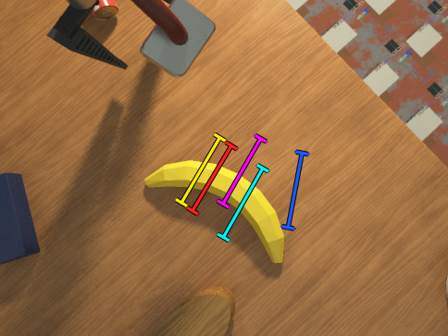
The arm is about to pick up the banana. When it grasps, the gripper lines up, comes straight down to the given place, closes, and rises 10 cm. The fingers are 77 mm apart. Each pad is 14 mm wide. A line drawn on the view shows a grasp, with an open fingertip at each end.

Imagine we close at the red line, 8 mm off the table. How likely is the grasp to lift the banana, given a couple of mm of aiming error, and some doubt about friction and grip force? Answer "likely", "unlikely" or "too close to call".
likely
